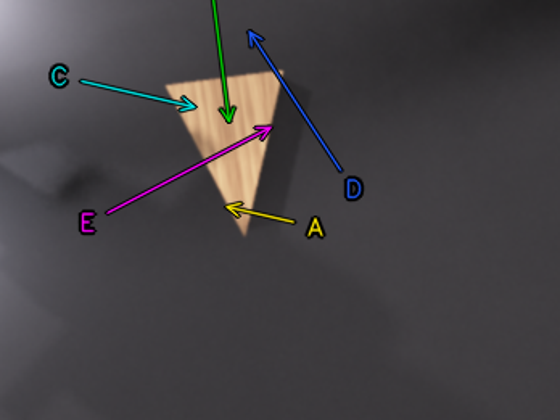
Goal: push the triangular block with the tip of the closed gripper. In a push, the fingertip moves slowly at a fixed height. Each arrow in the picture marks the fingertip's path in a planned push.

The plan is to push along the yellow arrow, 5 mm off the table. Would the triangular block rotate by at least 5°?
Yes.

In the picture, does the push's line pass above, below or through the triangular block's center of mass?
Below it

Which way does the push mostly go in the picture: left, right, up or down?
left

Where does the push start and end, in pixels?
From (293, 222) to (227, 206)
